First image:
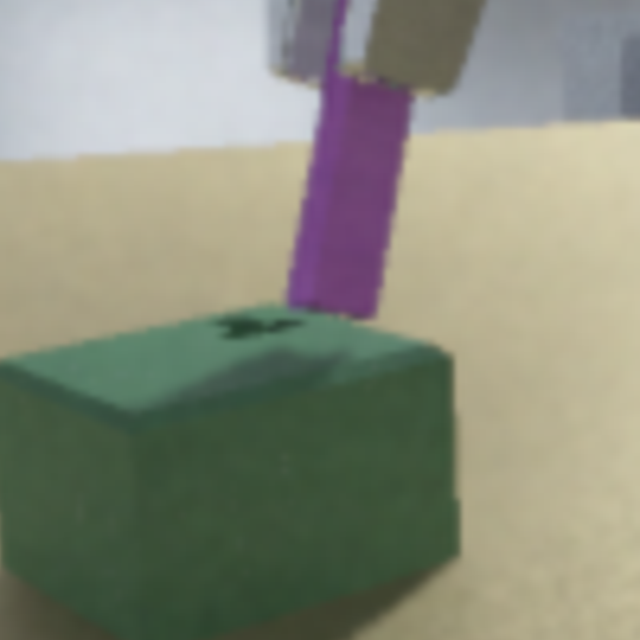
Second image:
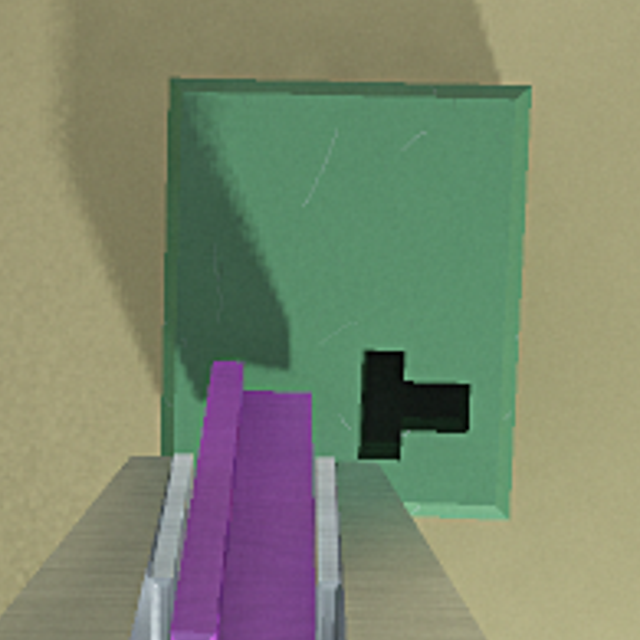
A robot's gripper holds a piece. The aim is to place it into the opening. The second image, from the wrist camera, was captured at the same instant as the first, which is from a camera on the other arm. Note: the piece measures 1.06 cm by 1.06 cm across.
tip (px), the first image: (318, 313)
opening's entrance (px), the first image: (247, 325)
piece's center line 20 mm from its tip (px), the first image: (345, 160)
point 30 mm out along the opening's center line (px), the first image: (233, 105)
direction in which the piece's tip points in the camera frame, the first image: [-0.17, 0.98, -0.08]
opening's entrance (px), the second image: (414, 406)
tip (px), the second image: (262, 406)
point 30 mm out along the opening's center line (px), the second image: (416, 423)
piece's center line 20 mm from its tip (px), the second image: (257, 487)
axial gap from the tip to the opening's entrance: 4.1 mm
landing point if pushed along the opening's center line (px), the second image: (266, 404)
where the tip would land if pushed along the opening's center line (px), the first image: (320, 344)
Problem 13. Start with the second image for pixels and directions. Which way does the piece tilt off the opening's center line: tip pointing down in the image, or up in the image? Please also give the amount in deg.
20° up
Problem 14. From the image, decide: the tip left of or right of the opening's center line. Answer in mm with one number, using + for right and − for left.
-16.4
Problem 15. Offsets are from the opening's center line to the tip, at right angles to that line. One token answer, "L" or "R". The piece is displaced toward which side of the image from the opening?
L
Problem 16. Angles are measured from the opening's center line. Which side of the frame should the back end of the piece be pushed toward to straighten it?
Left
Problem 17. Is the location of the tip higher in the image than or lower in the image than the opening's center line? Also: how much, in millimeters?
0.2 mm higher
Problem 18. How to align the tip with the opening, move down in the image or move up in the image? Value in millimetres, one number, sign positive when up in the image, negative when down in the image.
-0.2
